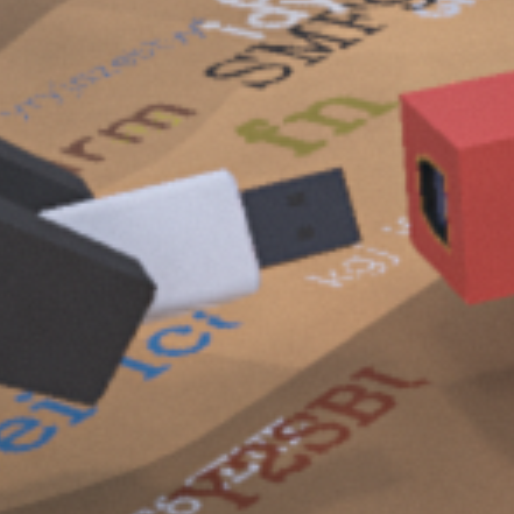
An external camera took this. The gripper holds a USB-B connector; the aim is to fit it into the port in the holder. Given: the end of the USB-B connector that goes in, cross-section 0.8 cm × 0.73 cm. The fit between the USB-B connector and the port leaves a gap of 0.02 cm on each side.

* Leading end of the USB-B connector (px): [342, 208]
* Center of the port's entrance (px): [433, 198]
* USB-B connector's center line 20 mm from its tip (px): [157, 254]
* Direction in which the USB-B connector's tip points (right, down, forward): [0.89, -0.22, 0.41]
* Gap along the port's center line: 11 mm
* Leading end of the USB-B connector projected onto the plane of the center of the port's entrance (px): [439, 187]
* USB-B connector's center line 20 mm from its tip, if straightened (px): [154, 249]
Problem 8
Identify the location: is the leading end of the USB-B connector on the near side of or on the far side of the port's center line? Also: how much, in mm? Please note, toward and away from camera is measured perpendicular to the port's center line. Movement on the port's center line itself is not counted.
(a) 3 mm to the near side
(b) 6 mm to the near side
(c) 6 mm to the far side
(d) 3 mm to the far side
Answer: a
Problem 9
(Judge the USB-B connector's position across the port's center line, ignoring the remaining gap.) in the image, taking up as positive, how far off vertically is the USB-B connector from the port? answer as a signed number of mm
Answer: +1 mm
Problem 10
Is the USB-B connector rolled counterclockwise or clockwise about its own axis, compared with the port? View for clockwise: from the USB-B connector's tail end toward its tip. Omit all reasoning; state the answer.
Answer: Counterclockwise
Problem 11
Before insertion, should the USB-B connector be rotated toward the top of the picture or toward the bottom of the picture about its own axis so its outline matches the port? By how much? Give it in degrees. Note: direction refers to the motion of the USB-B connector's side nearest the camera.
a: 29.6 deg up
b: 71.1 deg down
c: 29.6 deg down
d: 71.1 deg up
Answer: c
